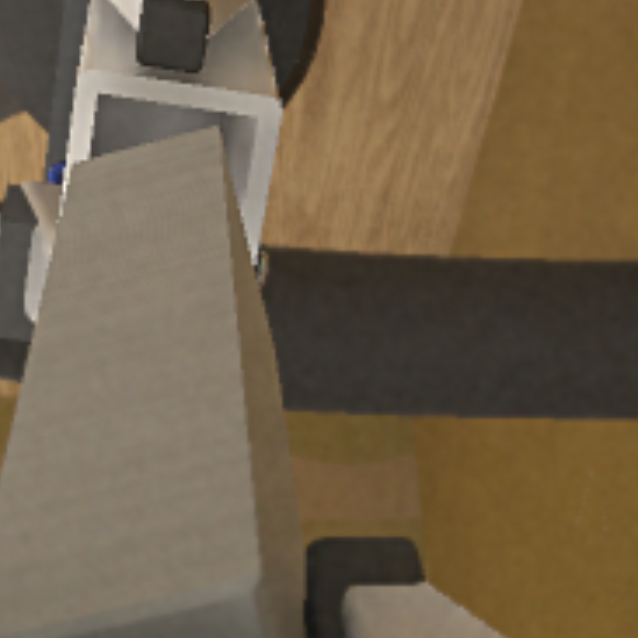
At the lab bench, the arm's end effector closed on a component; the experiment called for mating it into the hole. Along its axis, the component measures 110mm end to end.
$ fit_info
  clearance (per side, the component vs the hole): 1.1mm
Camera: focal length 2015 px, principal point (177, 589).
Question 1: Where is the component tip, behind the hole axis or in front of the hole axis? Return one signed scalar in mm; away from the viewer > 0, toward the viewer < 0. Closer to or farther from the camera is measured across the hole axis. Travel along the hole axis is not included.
-1
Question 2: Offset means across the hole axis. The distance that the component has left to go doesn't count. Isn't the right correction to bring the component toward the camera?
No
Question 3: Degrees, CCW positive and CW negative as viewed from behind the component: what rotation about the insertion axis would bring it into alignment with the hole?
-23°
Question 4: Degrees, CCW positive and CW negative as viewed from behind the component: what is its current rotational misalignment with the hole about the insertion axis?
23°
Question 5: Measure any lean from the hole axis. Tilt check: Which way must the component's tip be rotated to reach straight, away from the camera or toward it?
The tip must be rotated 3° toward the camera.
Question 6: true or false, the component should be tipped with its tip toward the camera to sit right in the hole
true
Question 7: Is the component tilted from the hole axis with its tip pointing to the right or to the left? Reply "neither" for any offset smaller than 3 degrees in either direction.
neither
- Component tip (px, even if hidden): (175, 255)
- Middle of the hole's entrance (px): (160, 222)
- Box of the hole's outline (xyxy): [66, 92, 258, 345]
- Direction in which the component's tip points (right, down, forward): [0.00, -0.40, 0.91]
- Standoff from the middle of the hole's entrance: 16 mm
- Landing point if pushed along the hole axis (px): (174, 211)
